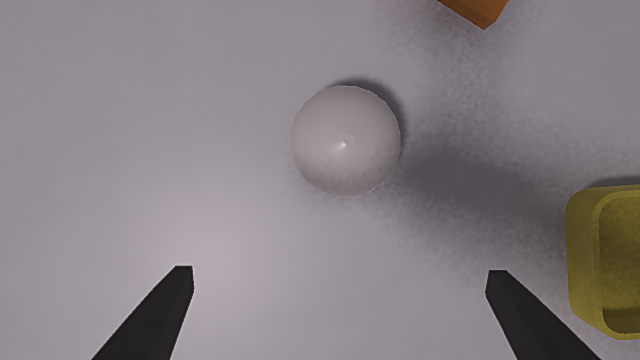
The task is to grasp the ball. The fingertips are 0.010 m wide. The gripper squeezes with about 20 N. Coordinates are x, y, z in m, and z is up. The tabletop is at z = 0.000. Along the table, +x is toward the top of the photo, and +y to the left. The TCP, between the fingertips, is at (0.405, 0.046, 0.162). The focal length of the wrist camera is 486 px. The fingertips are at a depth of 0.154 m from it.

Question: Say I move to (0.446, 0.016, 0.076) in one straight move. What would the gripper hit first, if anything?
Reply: Nothing

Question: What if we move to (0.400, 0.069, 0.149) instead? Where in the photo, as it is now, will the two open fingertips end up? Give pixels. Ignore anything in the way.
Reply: (137, 279) and (407, 283)

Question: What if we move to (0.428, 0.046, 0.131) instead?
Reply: (213, 195) and (457, 199)

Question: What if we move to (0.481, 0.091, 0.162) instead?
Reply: (44, 29) and (348, 36)

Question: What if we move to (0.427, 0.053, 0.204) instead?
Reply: (118, 225) and (526, 231)
